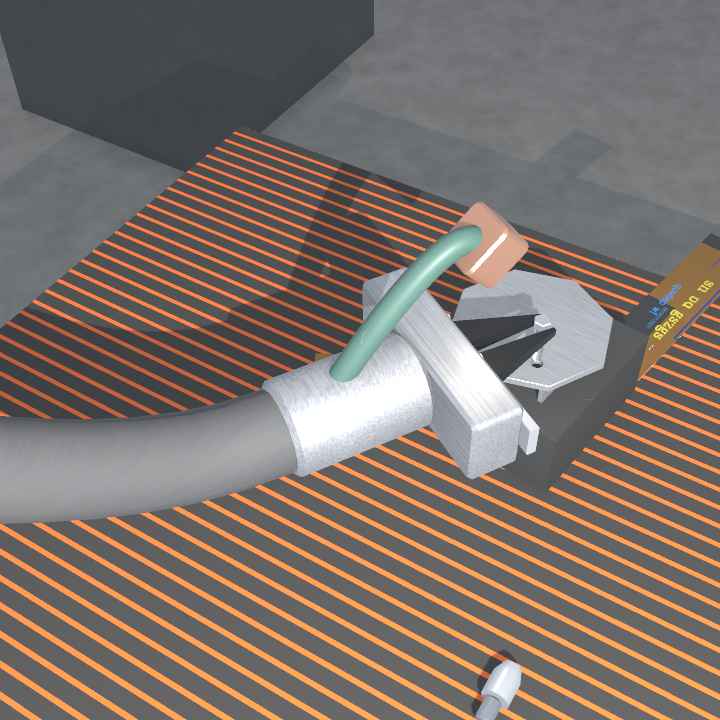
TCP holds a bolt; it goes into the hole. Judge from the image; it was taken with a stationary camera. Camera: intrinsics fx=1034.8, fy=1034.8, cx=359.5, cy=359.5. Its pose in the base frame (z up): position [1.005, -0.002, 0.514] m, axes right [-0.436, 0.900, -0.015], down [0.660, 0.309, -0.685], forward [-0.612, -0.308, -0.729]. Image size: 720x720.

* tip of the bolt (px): (536, 358)
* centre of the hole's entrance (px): (537, 363)
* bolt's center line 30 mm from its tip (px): (542, 321)
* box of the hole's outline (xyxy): [530, 358, 543, 367]
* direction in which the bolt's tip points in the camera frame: [0.01, 0.69, 0.72]
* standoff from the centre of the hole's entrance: 4 mm
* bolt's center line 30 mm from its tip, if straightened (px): (542, 322)
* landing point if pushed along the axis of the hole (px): (536, 362)
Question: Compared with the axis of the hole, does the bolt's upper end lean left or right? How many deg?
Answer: 0 deg
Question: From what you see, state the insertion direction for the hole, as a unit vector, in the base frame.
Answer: [0.00, 0.00, -1.00]
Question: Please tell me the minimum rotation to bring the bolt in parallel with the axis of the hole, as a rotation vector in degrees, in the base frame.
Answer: [0, 1, 0]
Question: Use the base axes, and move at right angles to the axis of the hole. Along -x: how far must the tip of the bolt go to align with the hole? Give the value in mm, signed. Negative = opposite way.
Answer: 0
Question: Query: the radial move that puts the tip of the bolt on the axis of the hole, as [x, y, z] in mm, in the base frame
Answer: [0.1, 0.7, 0.0]
